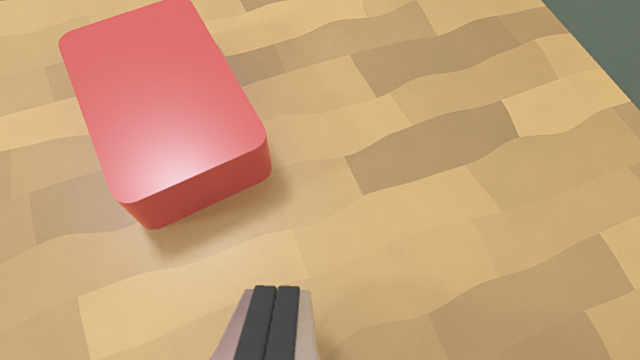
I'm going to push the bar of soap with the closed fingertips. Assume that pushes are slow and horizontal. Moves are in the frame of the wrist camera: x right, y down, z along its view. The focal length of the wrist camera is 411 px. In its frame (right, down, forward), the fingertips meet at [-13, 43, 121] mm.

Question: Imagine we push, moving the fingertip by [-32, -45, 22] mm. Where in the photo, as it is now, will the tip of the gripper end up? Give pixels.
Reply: [191, 173]

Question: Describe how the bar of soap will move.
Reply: It slides along with almost no turn.
